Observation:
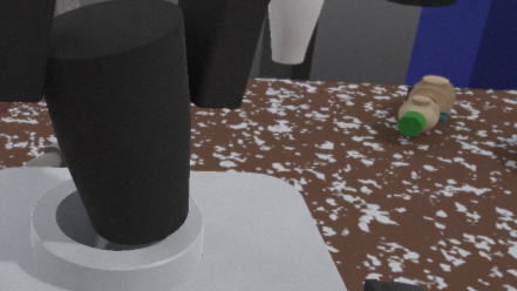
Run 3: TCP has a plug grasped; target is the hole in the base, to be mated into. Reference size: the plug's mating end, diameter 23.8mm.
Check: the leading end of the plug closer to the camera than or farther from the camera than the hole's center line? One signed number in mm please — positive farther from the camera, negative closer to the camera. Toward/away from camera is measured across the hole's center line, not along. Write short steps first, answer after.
Leading end at (139, 212), hole at (116, 213)
Gap along the axis ≈ 1.9 mm
Pushed straight in, it lands at (138, 220)
Its miss has a component of 6.2 px closer to the camera
Scale that way ≈ 2.86 px/mm
Offset = 6.2 / 2.86 = 2.2 mm
Final answer: -2.2
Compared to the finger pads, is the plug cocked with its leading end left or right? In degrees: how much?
right, 22°
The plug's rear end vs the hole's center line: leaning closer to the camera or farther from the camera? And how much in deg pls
closer, 5°
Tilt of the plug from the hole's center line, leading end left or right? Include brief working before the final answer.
Leading end at (139, 212)
30 mm back along its center line: (112, 70)
If it were straight, that would be at (143, 63)
The difference has a component of 30.5 px left
At about 5.94 px/mm, that's 30.5 / 5.94 = 5.1 mm
Its rear end leans asin(5.1 / 30) = 10° that way, so its leading end points right
Final answer: right
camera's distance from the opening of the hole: 11.8 cm
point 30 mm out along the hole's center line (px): (117, 69)
